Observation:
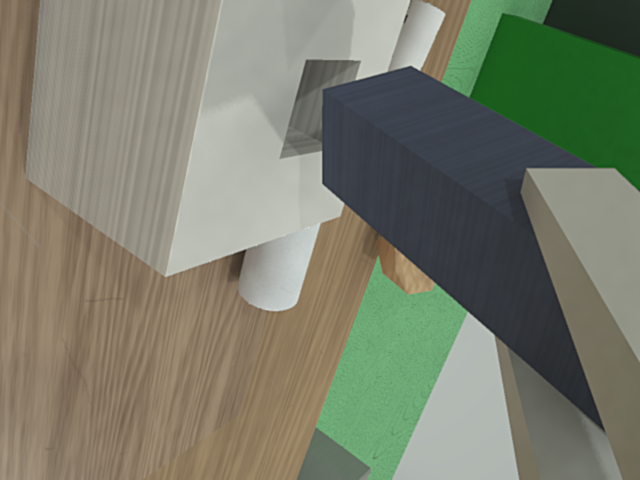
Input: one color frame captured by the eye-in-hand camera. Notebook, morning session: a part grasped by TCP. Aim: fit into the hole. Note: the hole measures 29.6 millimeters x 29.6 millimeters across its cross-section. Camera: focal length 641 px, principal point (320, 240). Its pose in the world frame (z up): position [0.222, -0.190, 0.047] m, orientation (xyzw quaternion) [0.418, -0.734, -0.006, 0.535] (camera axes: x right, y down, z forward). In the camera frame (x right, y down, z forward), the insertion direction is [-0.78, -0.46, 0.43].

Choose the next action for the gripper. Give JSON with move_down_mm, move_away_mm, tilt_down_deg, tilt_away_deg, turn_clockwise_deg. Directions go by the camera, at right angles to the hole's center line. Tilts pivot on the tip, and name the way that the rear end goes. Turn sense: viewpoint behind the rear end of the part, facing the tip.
{"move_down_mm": 0.9, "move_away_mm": 5.0, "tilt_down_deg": -7, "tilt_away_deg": 19, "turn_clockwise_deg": 20}
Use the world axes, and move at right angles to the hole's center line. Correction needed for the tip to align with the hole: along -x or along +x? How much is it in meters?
0.004 m -x
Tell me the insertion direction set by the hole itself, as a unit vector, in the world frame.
[0.00, 0.00, -1.00]
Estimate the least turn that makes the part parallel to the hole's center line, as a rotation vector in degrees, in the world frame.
[18, -10, 0]
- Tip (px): (365, 125)
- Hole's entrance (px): (321, 108)
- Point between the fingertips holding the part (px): (545, 244)
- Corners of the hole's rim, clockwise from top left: (305, 59), (361, 60), (334, 148), (279, 159)
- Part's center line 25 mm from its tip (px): (422, 165)
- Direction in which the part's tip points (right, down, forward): [-0.53, -0.52, 0.67]
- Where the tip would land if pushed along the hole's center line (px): (314, 101)
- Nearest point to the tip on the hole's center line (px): (371, 131)
